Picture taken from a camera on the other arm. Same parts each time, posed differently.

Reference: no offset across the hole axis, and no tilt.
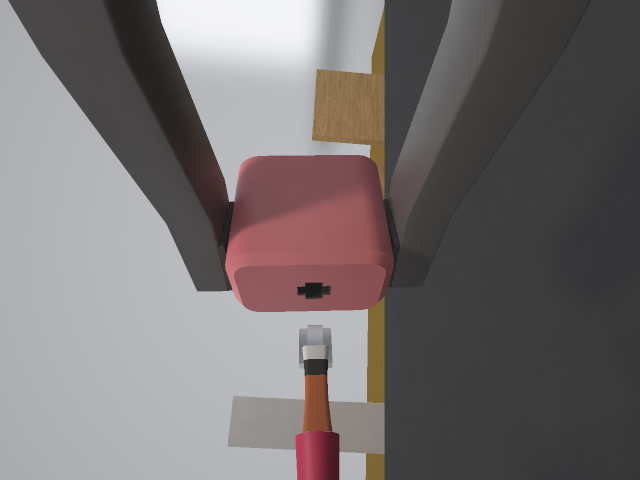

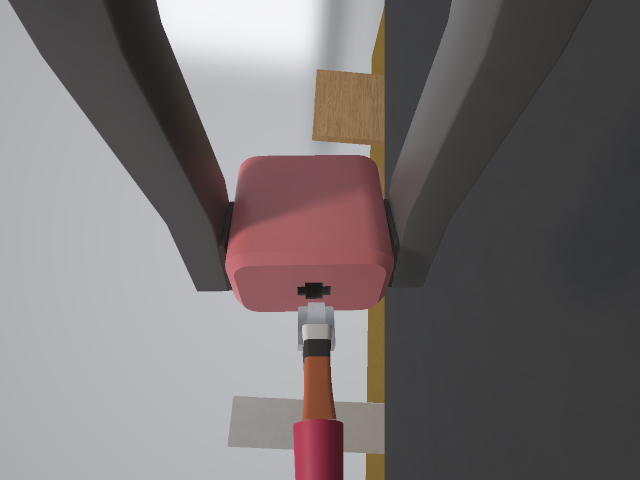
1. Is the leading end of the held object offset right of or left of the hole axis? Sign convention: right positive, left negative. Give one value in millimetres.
0
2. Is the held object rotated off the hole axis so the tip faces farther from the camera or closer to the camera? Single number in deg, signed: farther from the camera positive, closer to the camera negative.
0
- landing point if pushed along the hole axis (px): (314, 266)
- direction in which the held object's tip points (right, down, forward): [-0.03, -0.80, 0.60]

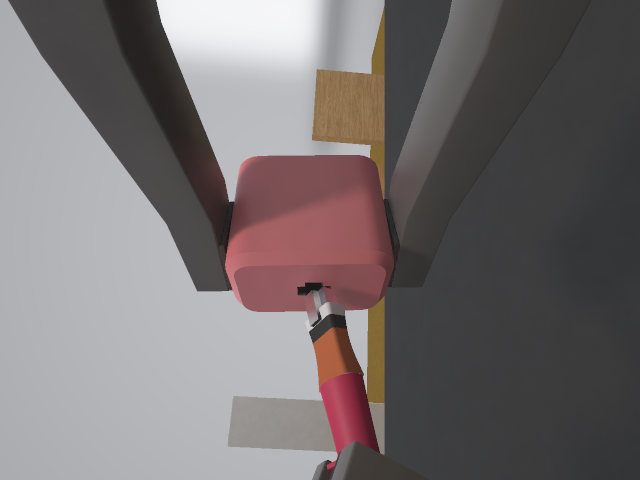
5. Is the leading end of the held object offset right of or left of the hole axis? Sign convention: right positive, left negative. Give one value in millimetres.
2
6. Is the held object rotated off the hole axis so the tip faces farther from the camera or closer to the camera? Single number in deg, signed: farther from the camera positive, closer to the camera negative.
4
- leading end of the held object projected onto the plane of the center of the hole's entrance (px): (319, 290)
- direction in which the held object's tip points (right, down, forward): [-0.21, -0.74, 0.64]

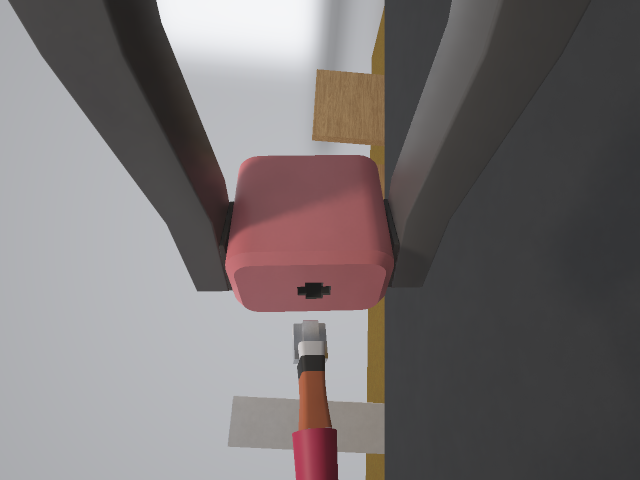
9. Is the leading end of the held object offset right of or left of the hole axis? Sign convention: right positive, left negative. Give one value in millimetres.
-2
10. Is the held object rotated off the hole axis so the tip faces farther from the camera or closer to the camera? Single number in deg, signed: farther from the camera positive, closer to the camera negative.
-3
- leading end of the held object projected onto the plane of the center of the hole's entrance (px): (307, 287)
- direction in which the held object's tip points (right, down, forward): [-0.07, -0.82, 0.56]

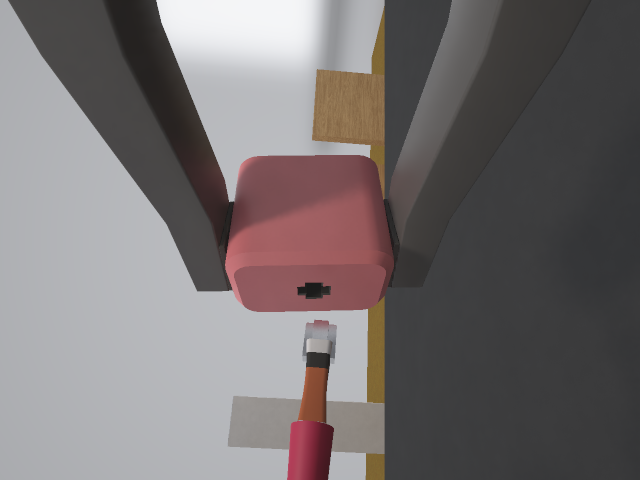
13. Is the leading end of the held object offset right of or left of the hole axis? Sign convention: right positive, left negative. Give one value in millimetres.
2
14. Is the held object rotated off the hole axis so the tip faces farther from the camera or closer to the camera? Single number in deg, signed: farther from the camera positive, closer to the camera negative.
2
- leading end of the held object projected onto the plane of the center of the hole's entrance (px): (320, 293)
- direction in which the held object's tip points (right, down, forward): [0.09, -0.78, 0.62]

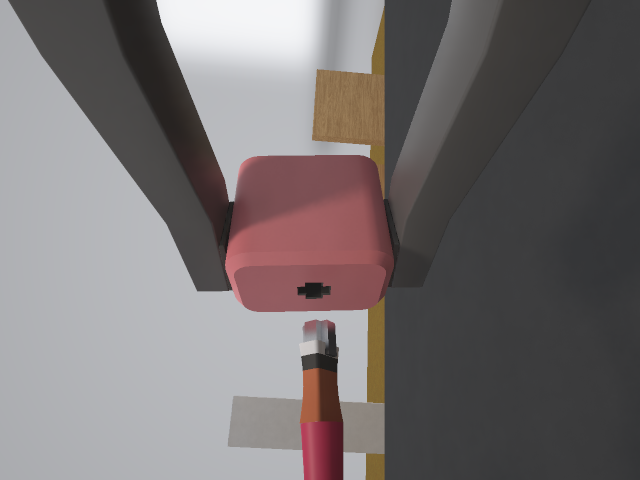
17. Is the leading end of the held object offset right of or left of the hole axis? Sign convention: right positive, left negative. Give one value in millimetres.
1
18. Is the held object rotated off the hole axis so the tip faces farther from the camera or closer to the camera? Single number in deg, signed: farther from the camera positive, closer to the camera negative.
-6
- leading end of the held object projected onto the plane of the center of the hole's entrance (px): (318, 297)
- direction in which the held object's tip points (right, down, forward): [-0.03, -0.86, 0.51]

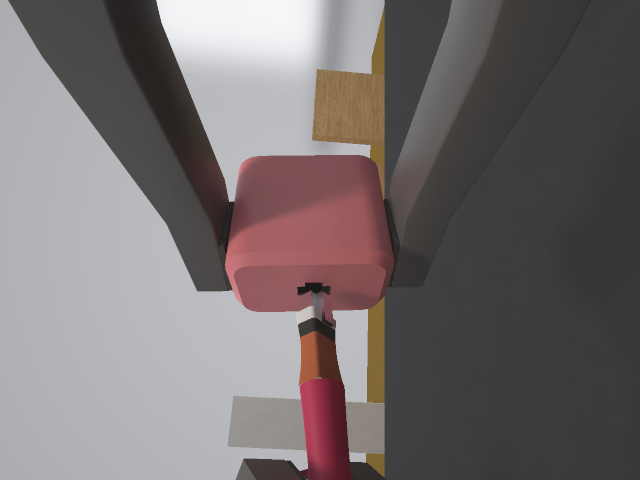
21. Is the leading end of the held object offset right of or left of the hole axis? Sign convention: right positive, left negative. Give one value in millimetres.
0
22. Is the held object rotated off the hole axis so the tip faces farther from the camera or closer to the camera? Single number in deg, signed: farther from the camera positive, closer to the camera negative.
7
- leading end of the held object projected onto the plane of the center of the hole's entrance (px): (314, 290)
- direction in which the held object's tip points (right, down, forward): [-0.08, -0.73, 0.68]

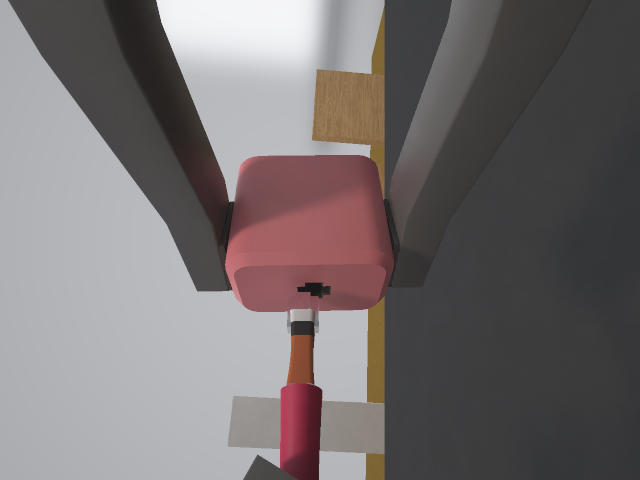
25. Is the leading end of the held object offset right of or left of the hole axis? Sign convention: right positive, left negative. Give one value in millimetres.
-3
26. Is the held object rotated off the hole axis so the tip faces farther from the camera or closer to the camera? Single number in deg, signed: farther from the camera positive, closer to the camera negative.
3
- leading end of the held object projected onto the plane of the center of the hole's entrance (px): (303, 290)
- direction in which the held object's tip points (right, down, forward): [0.00, -0.77, 0.63]
